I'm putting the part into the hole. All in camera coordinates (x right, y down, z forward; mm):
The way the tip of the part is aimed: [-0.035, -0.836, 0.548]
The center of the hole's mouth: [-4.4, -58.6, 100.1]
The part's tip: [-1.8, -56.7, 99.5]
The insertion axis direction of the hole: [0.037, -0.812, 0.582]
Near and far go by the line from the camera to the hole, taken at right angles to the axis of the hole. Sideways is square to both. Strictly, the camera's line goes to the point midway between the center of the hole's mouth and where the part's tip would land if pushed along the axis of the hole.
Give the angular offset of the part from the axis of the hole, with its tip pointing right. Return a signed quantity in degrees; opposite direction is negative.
-4

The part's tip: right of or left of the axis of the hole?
Right

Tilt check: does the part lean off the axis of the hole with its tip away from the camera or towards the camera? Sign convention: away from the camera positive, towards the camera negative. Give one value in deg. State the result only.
-2
